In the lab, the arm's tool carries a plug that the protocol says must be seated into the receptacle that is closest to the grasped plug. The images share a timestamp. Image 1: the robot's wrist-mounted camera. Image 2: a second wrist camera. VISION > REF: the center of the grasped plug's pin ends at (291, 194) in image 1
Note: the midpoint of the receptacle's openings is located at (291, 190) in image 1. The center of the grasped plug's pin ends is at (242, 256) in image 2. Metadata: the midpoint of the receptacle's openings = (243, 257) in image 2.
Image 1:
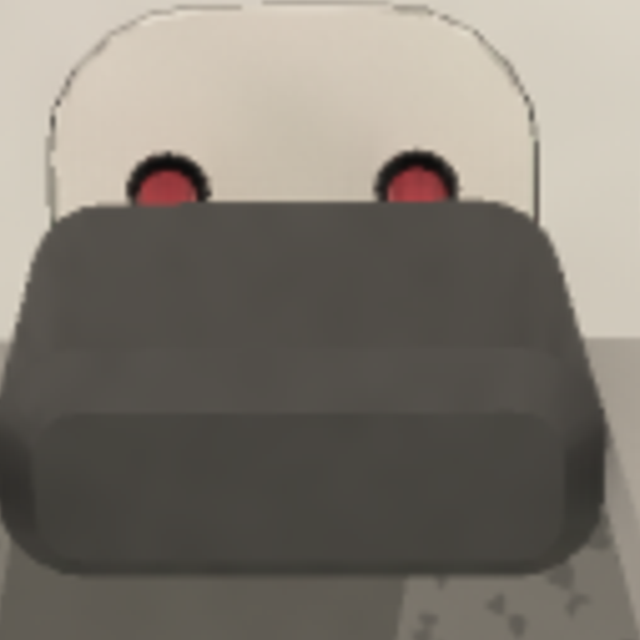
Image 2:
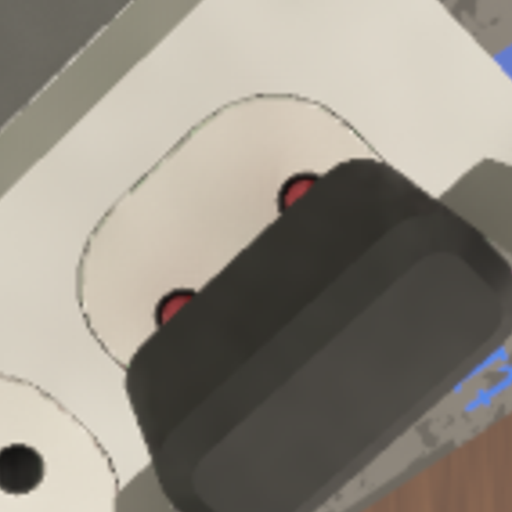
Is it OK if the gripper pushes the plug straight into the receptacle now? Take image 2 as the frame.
Yes. It's lined up and straight, so push it straight in.
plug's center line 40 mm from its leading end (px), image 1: (296, 450)
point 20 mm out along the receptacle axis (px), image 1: (293, 303)
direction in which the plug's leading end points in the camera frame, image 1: [0.06, -0.27, 0.96]
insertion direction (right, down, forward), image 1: [0.06, -0.27, 0.96]
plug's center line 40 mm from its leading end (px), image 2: (332, 380)
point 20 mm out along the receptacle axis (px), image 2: (283, 311)
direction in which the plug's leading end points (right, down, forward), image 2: [0.00, -0.26, 0.97]
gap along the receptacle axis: 0.2 mm
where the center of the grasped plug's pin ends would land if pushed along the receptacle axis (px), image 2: (242, 256)
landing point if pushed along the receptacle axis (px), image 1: (291, 193)
